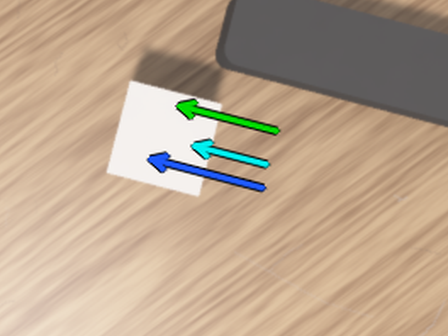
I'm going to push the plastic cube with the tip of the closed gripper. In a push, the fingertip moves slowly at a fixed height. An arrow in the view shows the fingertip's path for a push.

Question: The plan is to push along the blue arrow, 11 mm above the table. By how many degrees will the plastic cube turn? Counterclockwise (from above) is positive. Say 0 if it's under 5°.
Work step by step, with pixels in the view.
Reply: The push goes from (262, 187) to (151, 159).
In the view, it goes mostly left.
The center of mass is at (161, 136).
The push's line passes below the center of mass.
Pushing left, below the center of mass, turns it clockwise.
Answer: -39
